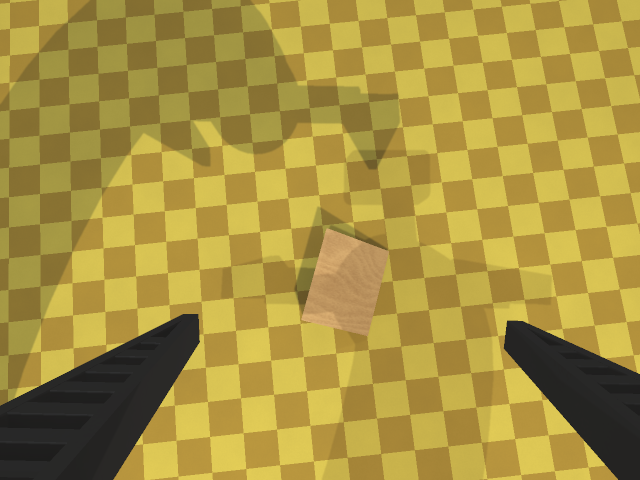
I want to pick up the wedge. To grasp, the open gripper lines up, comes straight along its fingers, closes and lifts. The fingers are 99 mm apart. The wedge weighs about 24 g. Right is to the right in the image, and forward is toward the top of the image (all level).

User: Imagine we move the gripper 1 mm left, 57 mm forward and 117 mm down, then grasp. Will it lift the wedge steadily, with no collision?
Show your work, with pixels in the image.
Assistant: Open fingertips: (256, 222) and (413, 225)
Their height above the table: 22 mm
Way in: clear.
The fingers overlap it by 7 mm from their tips.
They meet a corner or a slope.
That's too steep for friction to hold.
Answer: No

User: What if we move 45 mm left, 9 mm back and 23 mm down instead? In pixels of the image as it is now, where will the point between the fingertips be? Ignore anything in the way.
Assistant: (228, 351)

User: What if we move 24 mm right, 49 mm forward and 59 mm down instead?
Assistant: (391, 217)

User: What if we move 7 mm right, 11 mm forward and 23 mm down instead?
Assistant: (364, 296)

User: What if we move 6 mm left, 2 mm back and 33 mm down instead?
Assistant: (330, 329)

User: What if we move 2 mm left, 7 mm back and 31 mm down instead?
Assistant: (342, 343)

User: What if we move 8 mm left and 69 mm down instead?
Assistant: (326, 319)

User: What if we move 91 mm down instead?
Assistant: (339, 317)

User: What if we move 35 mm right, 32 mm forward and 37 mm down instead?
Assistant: (427, 247)
